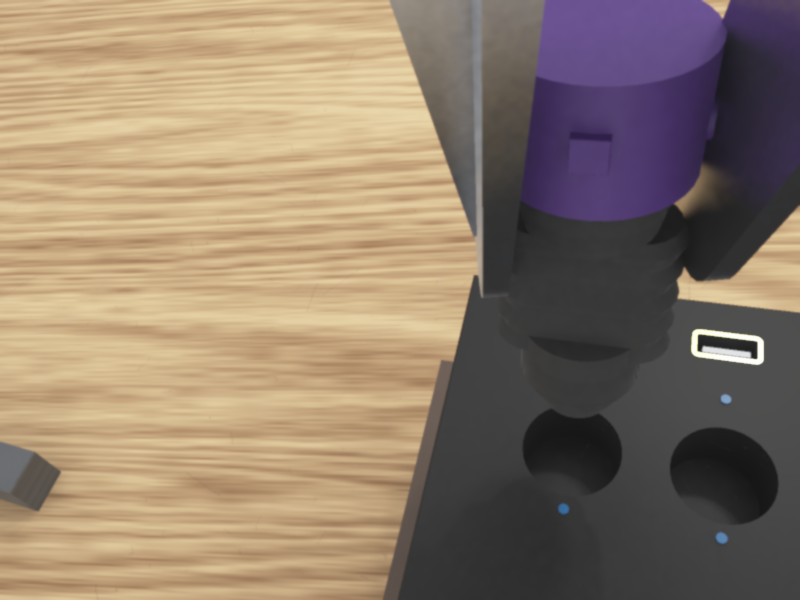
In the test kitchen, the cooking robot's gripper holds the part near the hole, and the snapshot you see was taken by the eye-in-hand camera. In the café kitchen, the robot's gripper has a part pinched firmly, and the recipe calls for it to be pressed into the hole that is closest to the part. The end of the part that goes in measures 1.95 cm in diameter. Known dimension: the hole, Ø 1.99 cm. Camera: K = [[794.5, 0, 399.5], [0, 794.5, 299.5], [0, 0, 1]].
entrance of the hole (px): [571, 449]
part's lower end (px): [576, 391]
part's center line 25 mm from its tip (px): [584, 289]
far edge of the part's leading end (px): [578, 367]
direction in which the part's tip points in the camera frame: [0.10, 0.72, 0.69]
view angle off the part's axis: 39 degrees
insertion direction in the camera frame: [0.14, 0.55, 0.82]
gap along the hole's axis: 25.5 mm
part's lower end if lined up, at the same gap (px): [576, 391]
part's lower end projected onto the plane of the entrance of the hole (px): [571, 449]
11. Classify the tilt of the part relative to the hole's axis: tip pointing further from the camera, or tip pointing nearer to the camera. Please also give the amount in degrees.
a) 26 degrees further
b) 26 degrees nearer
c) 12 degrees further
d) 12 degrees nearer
d
